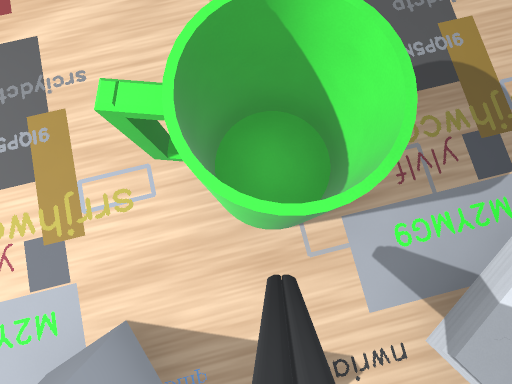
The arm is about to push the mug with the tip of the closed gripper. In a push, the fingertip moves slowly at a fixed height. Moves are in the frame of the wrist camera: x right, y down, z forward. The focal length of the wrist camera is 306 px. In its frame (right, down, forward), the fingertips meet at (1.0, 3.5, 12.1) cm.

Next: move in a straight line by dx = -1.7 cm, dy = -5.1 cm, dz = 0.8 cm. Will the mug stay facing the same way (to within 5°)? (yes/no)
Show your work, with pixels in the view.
The push goes from (281, 279) to (239, 154).
In the view, it goes mostly up.
The center of mass is at (264, 144). Projected to the push's height, it's at (265, 132).
The push's line passes left of the center of mass.
Pushing up, left of the center of mass, turns it clockwise.
Answer: no
